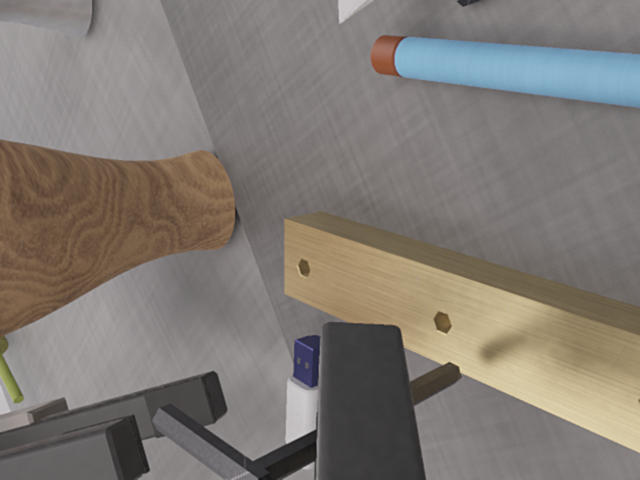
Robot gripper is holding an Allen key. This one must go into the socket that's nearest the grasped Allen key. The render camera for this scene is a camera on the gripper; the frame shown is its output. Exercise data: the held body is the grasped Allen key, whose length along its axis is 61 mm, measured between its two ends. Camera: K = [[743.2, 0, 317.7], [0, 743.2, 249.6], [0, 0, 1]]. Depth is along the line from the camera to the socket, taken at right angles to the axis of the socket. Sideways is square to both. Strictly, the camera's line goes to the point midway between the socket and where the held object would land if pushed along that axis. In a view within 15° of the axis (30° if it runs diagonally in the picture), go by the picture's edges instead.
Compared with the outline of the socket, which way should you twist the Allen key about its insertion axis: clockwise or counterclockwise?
Twist it counterclockwise.
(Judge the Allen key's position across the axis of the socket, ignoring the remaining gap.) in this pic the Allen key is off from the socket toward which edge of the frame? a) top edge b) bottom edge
b
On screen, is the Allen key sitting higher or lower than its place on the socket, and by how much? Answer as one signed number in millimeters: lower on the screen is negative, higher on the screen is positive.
-10.3 mm
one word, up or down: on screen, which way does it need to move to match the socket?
up
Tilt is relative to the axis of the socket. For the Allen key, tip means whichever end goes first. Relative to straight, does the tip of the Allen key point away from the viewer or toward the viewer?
away
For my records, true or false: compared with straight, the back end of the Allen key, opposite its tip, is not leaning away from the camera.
True
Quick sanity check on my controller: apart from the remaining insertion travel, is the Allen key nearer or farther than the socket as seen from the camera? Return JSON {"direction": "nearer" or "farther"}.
{"direction": "nearer"}
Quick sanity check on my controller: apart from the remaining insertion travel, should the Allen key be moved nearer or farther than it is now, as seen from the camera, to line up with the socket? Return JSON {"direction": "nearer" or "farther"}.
{"direction": "farther"}
